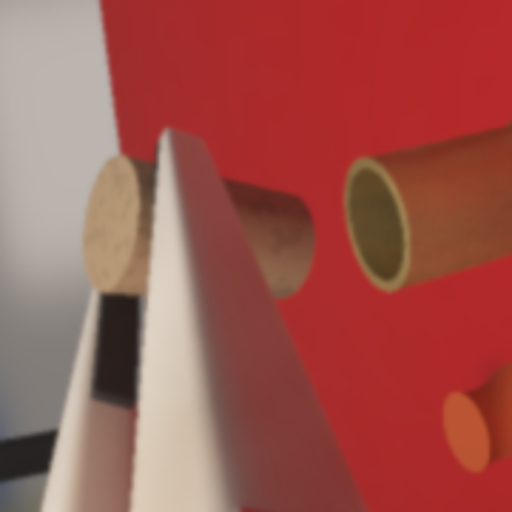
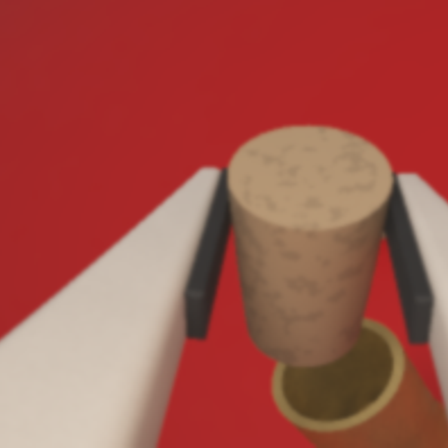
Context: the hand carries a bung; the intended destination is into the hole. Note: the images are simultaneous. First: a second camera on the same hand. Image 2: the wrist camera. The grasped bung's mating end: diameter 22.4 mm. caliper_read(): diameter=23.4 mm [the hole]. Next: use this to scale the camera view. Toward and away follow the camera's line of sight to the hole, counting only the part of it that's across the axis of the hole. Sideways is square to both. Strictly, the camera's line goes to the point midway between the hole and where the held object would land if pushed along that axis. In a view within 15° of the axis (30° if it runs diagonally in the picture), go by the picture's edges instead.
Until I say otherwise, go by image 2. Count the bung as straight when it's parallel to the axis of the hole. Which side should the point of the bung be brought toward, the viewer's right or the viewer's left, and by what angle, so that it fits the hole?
The viewer's right, 21°

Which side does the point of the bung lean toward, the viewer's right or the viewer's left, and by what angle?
The viewer's left, 21°

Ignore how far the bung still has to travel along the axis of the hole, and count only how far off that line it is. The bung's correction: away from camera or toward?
Away from the camera.

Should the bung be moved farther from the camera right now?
Yes

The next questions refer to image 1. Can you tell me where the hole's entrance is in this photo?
(375, 224)

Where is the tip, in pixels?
(283, 246)

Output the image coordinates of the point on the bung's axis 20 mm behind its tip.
(191, 234)

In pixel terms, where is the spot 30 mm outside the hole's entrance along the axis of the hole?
(235, 258)

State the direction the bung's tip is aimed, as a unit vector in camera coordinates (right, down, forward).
[0.89, 0.20, 0.42]

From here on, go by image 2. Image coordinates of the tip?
(303, 321)

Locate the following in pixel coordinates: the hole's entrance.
(336, 371)

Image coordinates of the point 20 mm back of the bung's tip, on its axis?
(307, 248)

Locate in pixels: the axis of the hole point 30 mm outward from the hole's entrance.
(276, 290)

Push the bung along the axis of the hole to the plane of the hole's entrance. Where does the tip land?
(342, 373)

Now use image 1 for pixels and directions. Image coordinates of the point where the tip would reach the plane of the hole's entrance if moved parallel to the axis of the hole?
(378, 223)

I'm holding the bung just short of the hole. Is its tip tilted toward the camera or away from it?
Away from the camera.

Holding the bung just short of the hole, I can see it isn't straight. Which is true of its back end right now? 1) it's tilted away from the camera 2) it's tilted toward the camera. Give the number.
2
